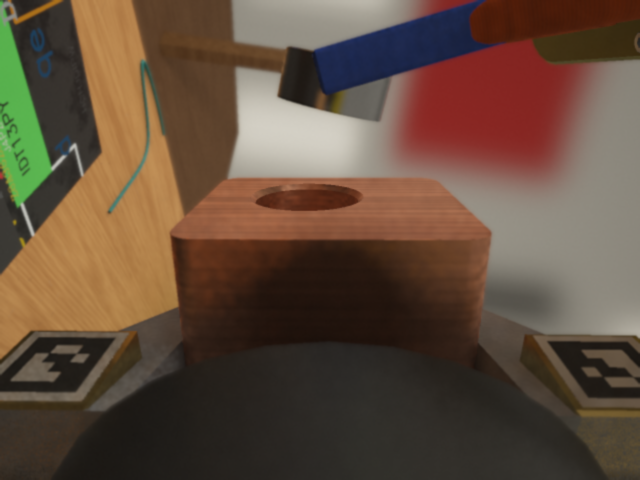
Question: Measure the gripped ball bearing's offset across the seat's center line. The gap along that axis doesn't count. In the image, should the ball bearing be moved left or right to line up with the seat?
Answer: Left
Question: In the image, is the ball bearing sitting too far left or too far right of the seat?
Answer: Right
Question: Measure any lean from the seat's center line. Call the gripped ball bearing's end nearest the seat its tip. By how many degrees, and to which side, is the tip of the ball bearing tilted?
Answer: 13° to the left
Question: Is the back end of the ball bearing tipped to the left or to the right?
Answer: right
